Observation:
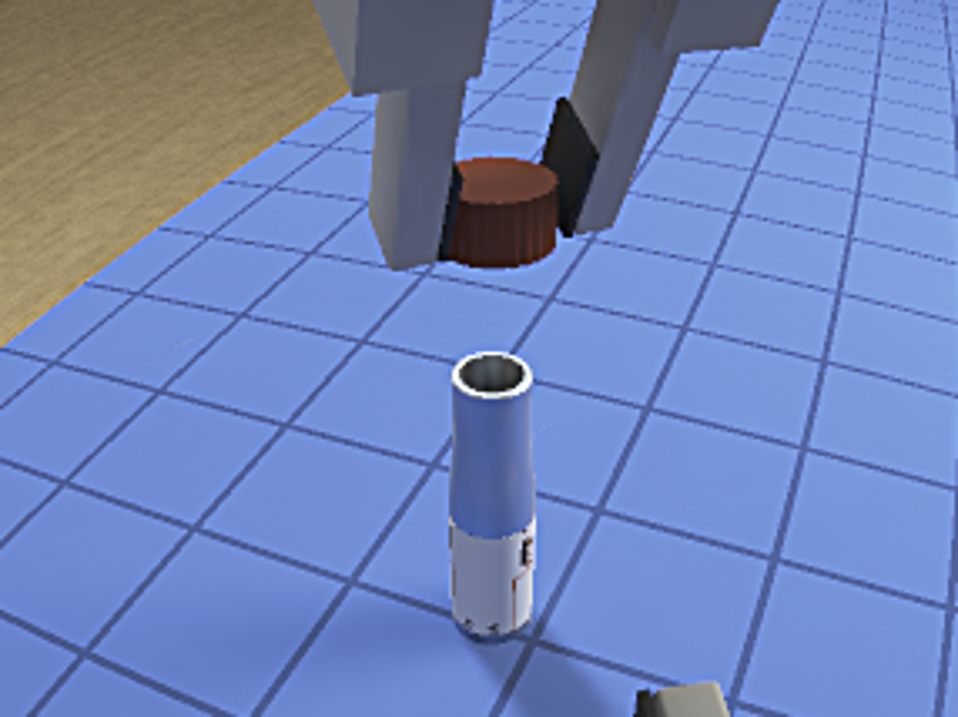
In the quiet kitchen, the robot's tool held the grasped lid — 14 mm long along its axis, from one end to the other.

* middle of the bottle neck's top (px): [491, 373]
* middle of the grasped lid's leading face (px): [494, 242]
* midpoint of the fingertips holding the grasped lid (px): [492, 220]
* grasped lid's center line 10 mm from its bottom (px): [494, 198]
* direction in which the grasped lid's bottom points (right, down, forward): [0.06, 0.78, 0.62]
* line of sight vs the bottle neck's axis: 55°
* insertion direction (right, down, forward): [0.07, 0.76, 0.65]
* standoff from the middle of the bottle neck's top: 33.6 mm
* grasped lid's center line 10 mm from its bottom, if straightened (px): [494, 199]
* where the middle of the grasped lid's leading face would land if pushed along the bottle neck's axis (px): [496, 373]

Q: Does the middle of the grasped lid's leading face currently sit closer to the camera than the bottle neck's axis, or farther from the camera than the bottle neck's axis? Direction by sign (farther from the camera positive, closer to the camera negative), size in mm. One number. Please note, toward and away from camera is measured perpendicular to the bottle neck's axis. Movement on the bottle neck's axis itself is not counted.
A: 0.3

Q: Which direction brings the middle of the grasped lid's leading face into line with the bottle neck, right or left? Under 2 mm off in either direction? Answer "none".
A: none

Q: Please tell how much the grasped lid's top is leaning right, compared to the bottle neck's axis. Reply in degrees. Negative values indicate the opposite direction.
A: 0
